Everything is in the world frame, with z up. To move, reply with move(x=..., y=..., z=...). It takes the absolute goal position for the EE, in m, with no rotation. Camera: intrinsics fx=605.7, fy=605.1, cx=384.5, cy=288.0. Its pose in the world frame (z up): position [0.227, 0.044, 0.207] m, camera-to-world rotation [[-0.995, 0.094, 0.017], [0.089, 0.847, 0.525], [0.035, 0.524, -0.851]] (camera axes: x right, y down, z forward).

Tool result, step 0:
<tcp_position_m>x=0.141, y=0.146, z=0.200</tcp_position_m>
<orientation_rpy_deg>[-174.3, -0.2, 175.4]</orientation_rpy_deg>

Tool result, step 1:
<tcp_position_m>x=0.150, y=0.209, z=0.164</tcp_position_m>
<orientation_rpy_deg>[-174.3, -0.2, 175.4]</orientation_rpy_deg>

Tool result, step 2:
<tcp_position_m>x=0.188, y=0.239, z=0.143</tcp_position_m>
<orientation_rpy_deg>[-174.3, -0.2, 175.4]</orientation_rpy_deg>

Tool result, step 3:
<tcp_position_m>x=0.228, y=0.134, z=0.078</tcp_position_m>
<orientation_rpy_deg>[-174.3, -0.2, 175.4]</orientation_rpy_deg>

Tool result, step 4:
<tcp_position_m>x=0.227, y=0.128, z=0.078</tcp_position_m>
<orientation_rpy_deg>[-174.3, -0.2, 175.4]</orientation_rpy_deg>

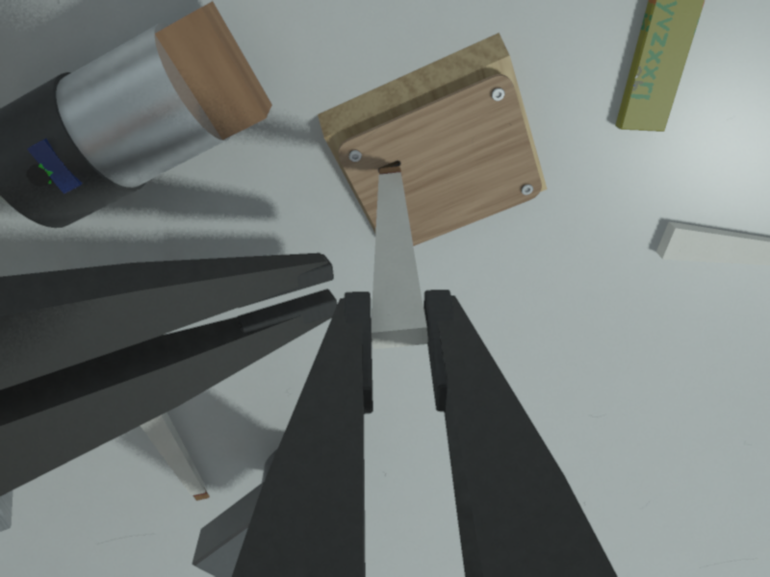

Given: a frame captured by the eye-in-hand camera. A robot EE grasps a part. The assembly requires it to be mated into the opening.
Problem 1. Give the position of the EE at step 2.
x=0.188, y=0.239, z=0.143

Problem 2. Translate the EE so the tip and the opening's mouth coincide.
move(x=0.227, y=0.128, z=0.076)

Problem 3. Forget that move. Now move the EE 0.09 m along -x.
move(x=0.137, y=0.128, z=0.078)
